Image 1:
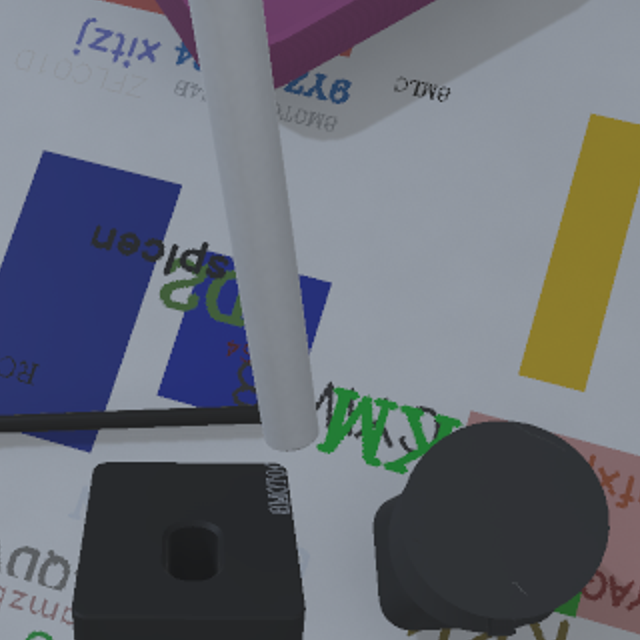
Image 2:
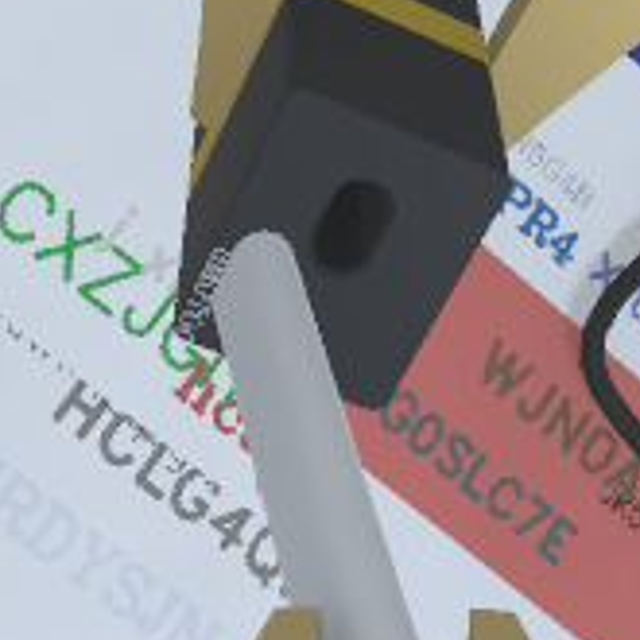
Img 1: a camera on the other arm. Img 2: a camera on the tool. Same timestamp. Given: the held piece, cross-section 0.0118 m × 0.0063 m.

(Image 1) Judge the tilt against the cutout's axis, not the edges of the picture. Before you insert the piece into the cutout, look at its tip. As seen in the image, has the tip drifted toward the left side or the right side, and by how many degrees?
The right side, 11 degrees
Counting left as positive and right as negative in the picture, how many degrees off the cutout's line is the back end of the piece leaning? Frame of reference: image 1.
11°
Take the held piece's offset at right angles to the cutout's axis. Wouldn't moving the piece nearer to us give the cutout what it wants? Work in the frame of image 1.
Yes
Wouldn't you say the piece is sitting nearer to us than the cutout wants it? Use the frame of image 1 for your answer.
No
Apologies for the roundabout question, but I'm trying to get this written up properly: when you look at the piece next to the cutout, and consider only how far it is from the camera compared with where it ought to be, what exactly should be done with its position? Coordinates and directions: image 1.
Move it closer to the camera
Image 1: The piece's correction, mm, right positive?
-11 mm
